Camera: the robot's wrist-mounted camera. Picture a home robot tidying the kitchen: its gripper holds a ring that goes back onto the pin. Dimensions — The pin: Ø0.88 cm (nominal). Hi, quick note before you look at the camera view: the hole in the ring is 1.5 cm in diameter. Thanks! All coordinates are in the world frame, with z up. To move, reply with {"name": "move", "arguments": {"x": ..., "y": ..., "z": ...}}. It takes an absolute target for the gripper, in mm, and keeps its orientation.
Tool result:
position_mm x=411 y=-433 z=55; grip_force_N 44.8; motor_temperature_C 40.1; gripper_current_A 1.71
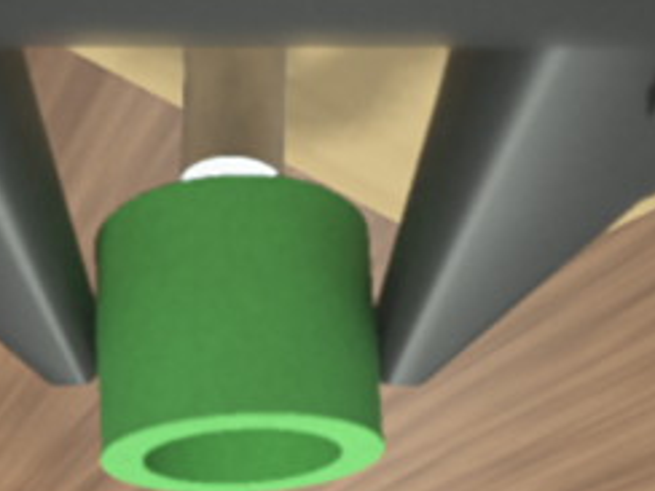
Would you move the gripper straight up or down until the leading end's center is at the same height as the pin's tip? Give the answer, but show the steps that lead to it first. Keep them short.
Now at x=411 y=-433 z=55
Move by x=0 y=0 z=-9
x: 411 + 0 = 411
y: -433 + 0 = -433
z: 55 - 9 = 46
So: {"name": "move", "arguments": {"x": 411, "y": -433, "z": 46}}
